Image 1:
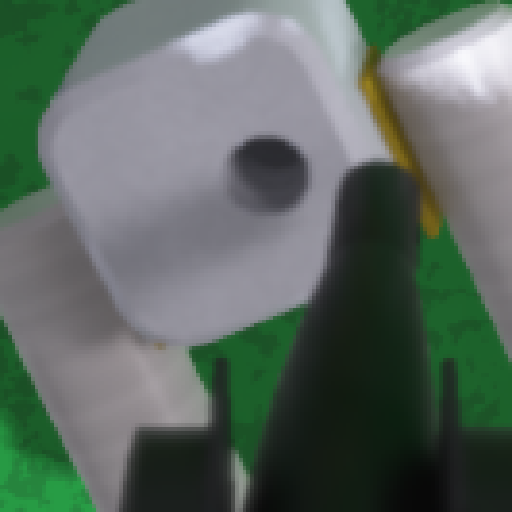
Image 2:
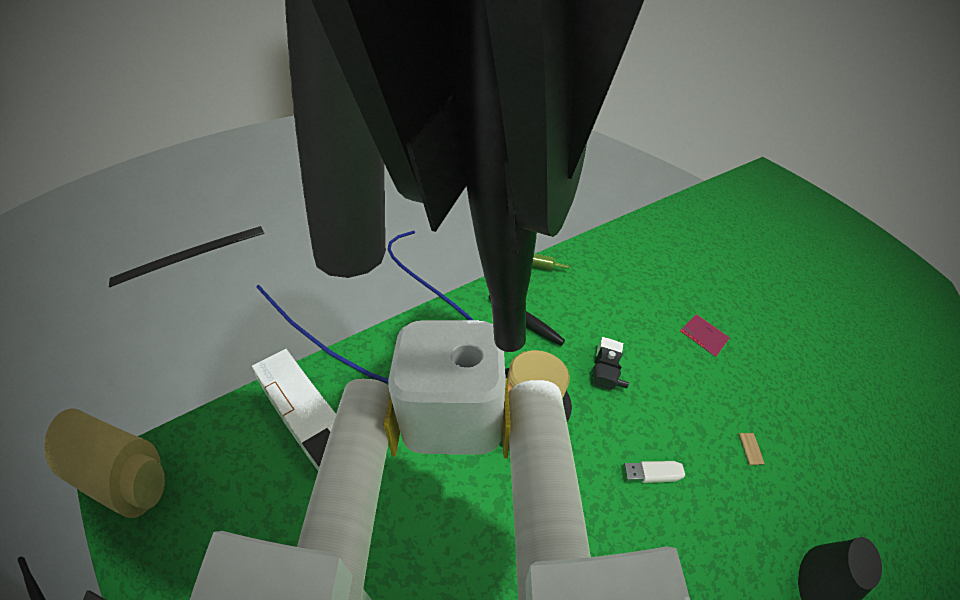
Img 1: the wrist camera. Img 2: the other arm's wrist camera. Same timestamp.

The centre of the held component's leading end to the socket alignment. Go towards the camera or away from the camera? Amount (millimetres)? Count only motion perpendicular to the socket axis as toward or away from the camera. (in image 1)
away, 3 mm
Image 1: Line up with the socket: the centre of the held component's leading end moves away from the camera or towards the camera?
away
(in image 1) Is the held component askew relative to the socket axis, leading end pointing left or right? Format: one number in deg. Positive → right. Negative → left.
1
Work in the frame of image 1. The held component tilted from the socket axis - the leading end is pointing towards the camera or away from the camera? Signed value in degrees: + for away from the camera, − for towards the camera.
-6
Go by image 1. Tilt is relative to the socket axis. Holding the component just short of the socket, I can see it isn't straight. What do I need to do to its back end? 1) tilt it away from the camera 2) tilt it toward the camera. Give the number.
2
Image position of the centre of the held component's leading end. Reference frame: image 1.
(379, 195)
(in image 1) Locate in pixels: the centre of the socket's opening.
(266, 176)
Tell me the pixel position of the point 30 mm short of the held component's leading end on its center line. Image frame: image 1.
(349, 455)
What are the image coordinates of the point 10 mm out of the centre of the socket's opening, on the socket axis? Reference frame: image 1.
(255, 231)
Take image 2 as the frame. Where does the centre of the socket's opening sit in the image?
(467, 355)
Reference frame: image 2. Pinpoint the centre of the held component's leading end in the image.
(510, 340)
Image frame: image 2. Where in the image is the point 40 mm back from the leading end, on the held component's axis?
(501, 143)
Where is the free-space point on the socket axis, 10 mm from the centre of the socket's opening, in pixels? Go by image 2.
(465, 319)
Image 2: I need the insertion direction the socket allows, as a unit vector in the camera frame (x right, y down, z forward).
[0.00, 0.78, 0.63]
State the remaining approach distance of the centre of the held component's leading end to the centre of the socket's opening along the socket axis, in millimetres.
7 mm
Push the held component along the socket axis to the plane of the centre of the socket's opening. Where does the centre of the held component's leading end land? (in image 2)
(508, 363)
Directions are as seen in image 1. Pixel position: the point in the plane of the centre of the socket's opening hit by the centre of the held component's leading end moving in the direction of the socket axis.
(381, 160)
